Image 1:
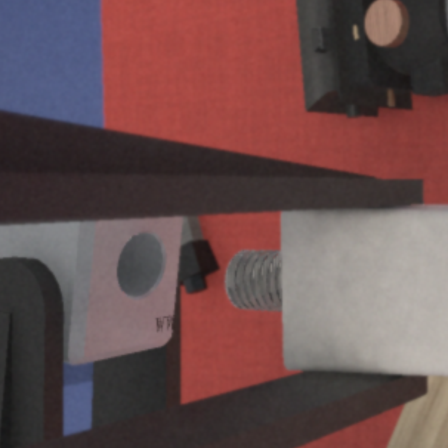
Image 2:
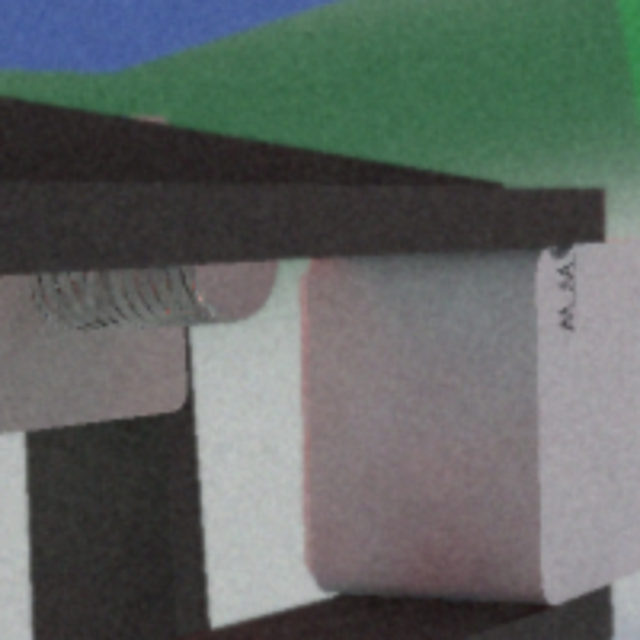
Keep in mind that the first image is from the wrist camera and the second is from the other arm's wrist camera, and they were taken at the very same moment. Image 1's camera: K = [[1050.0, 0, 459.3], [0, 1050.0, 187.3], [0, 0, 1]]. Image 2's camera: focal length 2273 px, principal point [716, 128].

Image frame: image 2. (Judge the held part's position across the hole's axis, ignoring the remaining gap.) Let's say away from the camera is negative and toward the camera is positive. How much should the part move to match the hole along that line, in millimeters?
-1.6 mm
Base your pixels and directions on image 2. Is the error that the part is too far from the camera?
No
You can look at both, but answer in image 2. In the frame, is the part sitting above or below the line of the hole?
Above
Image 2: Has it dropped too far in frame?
No
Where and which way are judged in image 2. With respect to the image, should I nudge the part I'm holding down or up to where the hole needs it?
down
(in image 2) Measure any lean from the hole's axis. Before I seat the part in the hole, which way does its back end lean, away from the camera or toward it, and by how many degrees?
Away from the camera, by 9 degrees.
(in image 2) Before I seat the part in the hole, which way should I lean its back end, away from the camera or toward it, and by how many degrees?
Toward the camera, by 9 degrees.
